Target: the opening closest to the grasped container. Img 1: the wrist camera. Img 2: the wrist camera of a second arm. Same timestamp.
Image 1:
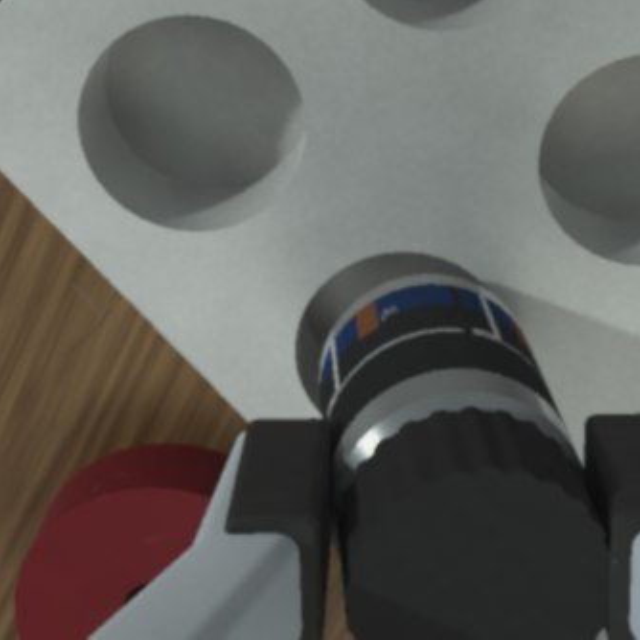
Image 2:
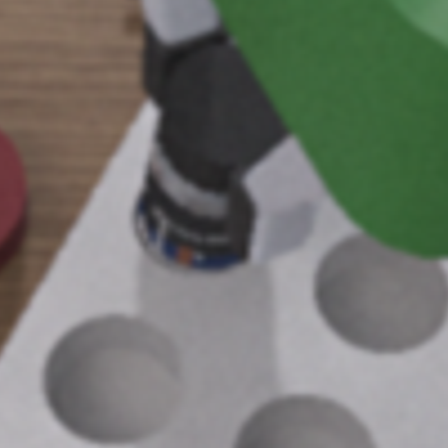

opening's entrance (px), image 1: (403, 352)
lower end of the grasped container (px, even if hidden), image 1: (423, 367)
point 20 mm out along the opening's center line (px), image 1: (403, 434)
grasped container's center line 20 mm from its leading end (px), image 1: (443, 443)
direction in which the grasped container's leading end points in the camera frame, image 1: [-0.10, -0.21, 0.97]
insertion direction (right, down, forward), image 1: [-0.01, -0.26, 0.96]
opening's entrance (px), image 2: (200, 216)
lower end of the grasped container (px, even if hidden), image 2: (202, 221)
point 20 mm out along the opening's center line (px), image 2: (203, 165)
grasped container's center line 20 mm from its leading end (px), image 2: (214, 176)
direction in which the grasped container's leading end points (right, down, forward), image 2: [-0.11, 0.45, 0.89]
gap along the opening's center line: 2.5 mm
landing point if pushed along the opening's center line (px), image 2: (202, 227)
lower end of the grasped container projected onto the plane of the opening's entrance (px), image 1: (423, 357)

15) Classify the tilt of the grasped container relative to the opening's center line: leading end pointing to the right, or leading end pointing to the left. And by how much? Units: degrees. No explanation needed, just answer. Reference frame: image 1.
left, 5°

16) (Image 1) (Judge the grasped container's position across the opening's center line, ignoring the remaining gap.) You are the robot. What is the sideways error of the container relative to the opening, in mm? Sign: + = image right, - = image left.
+2.6 mm

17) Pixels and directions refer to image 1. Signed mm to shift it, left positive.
2.6 mm

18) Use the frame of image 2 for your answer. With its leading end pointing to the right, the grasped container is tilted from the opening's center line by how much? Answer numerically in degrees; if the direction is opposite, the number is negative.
-5

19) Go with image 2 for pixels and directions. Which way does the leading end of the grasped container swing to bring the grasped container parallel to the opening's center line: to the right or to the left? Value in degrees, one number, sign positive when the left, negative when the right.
-5

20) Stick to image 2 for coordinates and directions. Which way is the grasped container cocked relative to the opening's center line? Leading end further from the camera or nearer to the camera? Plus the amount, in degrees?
further, 3°
